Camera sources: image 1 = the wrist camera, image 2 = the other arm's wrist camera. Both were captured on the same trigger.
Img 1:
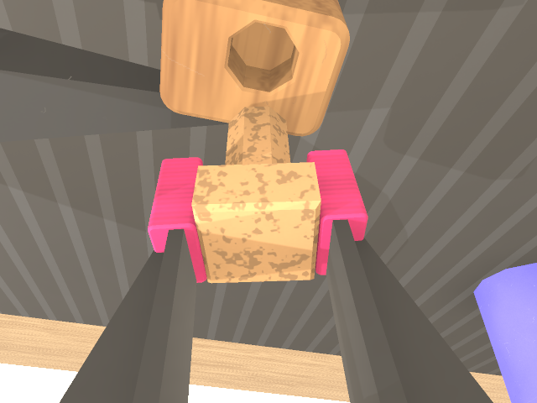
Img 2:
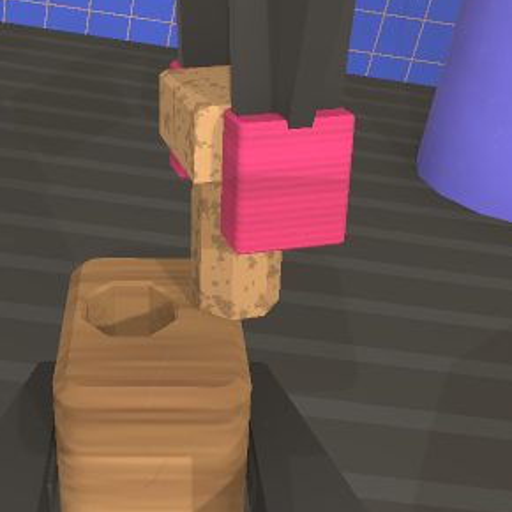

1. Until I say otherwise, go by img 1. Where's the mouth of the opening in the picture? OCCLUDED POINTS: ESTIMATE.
(262, 60)
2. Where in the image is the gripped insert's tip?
(258, 131)
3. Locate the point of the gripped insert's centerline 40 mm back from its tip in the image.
(258, 245)
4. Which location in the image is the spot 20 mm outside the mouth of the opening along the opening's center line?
(260, 103)
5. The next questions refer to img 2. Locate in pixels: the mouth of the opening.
(130, 306)
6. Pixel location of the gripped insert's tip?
(234, 297)
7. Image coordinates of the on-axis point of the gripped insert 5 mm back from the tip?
(235, 273)
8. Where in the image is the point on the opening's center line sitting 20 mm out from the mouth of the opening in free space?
(128, 209)
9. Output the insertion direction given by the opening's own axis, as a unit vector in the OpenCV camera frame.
[0.01, 0.91, 0.41]
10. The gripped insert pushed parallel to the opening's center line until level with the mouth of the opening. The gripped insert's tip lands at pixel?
(234, 298)
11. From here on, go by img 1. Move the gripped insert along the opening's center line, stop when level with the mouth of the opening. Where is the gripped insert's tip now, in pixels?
(258, 130)
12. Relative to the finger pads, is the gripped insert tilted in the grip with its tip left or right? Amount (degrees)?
right, 2.0 degrees
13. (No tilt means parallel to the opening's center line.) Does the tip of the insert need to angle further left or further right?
Further right
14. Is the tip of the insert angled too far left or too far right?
Too far left
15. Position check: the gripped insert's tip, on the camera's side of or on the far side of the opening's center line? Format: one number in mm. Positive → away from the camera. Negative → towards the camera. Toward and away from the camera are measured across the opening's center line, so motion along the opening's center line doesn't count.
19
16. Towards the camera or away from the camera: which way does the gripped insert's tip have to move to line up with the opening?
towards
